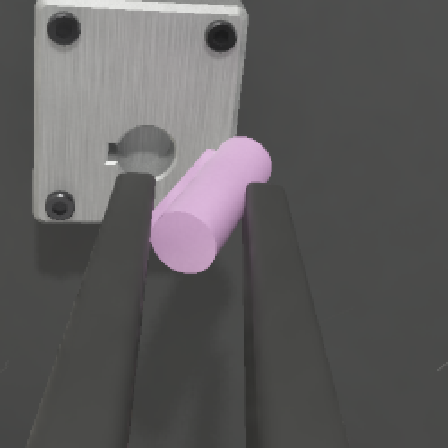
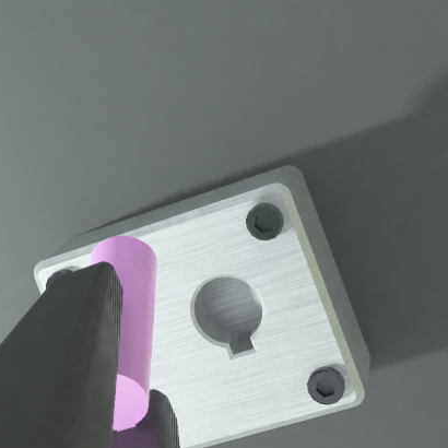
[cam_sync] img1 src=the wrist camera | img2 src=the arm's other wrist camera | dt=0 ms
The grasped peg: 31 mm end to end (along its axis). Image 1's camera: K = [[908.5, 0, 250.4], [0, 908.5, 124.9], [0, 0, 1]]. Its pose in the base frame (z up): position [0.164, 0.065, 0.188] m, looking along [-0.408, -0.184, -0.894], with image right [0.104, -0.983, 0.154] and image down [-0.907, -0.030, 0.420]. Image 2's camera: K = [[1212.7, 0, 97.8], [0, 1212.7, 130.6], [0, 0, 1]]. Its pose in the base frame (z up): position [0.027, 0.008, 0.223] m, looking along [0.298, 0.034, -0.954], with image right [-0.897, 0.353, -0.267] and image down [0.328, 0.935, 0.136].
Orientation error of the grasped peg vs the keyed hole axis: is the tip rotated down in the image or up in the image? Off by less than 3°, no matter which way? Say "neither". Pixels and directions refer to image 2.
Up

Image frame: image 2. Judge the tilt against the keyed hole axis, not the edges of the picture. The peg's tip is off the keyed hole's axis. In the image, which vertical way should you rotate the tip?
Down

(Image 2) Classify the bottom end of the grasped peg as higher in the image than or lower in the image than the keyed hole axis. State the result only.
Higher

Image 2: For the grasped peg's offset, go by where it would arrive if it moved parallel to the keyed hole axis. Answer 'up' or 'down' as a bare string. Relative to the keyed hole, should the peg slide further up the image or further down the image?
down

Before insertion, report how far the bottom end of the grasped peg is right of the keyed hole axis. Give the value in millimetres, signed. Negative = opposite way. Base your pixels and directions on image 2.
-14

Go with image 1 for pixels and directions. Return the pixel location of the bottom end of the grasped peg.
(243, 163)

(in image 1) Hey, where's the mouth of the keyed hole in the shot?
(146, 154)

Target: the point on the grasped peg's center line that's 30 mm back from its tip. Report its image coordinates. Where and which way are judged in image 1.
(185, 240)

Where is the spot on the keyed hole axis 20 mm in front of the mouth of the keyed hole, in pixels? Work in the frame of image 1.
(151, 202)

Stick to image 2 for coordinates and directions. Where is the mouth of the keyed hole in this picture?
(227, 311)

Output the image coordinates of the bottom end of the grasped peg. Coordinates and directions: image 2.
(123, 262)

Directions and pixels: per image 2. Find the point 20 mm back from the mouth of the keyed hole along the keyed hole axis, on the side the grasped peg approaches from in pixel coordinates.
(206, 346)

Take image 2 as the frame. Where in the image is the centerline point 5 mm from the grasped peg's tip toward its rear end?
(121, 282)

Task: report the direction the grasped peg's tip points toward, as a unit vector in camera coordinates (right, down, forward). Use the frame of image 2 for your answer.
[0.08, -0.54, 0.84]

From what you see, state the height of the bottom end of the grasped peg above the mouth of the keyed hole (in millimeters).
19 mm

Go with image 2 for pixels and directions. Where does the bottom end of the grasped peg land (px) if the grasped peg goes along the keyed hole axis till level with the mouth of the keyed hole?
(150, 236)

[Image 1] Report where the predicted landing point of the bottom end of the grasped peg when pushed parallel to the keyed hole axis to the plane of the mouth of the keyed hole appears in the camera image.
(229, 120)

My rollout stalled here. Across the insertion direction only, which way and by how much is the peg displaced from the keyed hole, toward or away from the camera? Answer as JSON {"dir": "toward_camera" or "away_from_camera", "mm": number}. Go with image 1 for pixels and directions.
{"dir": "toward_camera", "mm": 4}
